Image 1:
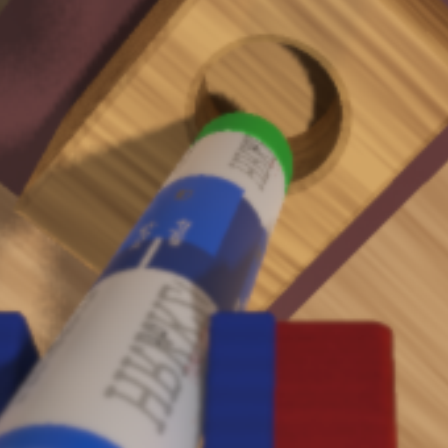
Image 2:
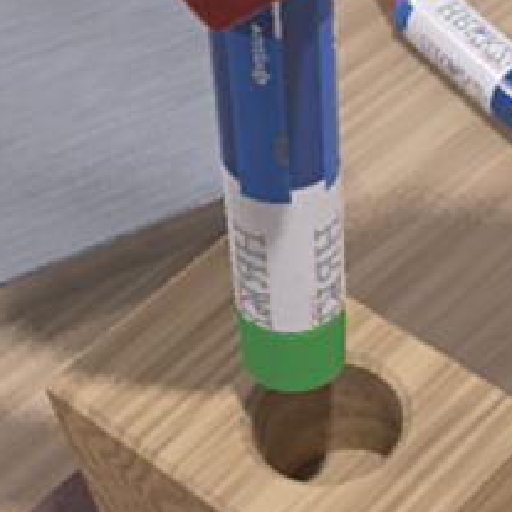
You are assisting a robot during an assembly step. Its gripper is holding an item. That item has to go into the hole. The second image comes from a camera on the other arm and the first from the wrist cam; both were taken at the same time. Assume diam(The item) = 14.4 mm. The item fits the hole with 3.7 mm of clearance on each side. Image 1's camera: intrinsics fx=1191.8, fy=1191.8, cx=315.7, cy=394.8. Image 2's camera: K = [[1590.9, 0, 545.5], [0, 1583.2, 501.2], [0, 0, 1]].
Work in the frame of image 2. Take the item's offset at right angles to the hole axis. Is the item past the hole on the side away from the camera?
Yes
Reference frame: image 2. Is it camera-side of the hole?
No.
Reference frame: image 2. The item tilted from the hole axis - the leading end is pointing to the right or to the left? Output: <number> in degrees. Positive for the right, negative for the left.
-6
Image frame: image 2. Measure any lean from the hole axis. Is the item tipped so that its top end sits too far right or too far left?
right
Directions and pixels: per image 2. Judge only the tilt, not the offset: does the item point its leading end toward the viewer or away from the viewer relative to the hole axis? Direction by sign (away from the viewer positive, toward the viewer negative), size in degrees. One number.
-3
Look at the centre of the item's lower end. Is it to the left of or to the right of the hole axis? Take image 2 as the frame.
left
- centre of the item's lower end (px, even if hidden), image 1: (243, 161)
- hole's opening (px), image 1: (268, 119)
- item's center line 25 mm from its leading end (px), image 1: (216, 212)
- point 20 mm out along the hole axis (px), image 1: (263, 166)
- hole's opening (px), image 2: (326, 416)
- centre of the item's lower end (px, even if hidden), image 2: (294, 358)
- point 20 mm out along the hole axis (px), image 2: (306, 325)
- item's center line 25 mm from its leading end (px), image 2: (285, 221)
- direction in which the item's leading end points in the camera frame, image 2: [-0.07, 0.63, 0.78]
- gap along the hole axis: 9.3 mm
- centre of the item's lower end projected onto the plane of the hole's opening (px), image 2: (304, 399)
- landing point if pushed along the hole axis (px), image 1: (245, 140)
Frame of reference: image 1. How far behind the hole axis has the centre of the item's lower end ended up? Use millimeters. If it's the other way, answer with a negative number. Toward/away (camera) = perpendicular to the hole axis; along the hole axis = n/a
3.6
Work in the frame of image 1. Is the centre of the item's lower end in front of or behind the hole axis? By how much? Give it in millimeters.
3.6 mm behind
